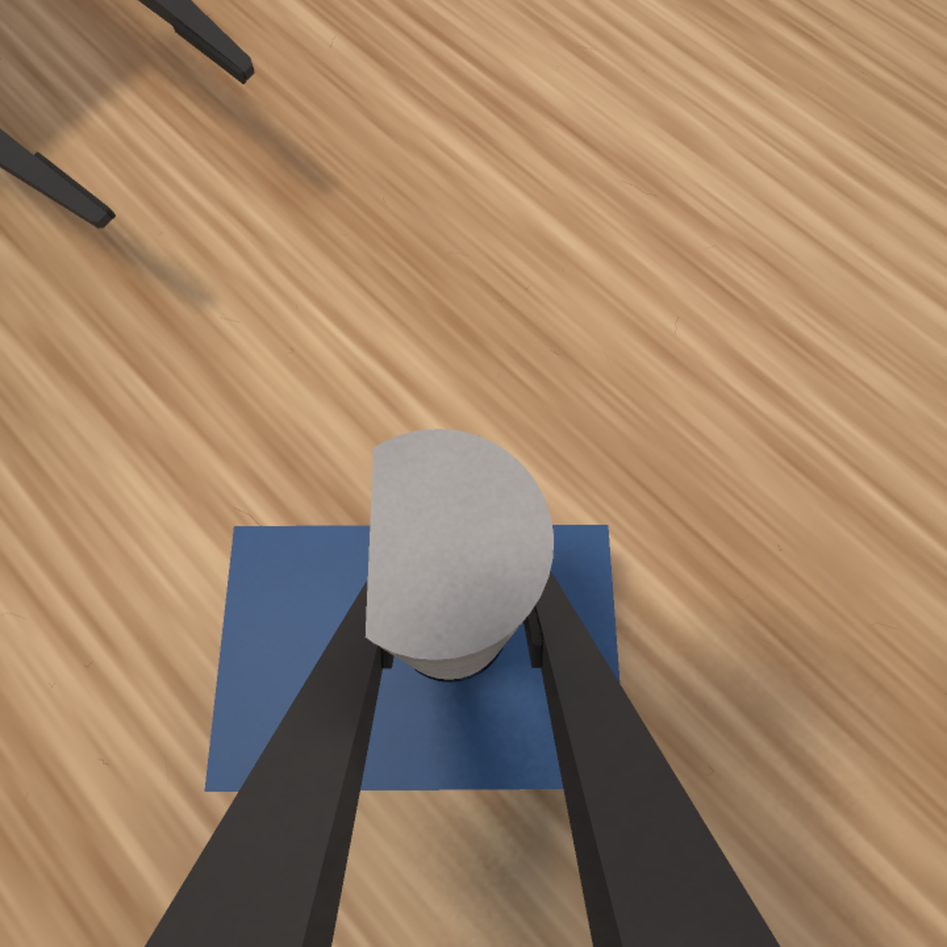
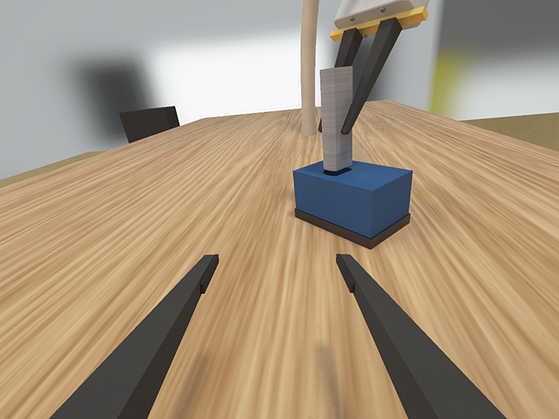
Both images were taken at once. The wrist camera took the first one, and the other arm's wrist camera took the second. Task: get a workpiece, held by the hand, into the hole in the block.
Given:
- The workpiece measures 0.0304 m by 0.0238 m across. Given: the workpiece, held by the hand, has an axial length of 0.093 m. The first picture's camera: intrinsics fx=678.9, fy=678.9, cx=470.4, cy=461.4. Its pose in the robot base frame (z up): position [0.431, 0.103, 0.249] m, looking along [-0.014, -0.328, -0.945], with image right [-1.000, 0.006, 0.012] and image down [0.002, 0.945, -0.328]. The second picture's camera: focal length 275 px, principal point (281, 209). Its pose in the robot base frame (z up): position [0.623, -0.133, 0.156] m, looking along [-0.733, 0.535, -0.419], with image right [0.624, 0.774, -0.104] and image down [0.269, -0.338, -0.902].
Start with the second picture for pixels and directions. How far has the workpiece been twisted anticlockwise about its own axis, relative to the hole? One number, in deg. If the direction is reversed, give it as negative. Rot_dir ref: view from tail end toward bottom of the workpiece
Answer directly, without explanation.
0
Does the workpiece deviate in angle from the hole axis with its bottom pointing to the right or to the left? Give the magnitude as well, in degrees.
0°
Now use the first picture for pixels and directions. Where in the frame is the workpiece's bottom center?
(449, 617)
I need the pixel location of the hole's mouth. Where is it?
(450, 620)
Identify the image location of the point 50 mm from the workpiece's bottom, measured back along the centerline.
(444, 588)
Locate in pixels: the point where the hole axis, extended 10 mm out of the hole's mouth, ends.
(449, 616)
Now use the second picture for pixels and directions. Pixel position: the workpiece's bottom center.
(338, 166)
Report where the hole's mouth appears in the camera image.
(338, 171)
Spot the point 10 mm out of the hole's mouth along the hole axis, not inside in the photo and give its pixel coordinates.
(337, 162)
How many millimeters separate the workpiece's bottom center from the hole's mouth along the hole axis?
5.2 mm
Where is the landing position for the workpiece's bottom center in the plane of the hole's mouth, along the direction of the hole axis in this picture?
(338, 171)
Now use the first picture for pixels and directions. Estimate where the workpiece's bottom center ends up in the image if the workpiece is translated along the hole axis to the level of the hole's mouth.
(449, 620)
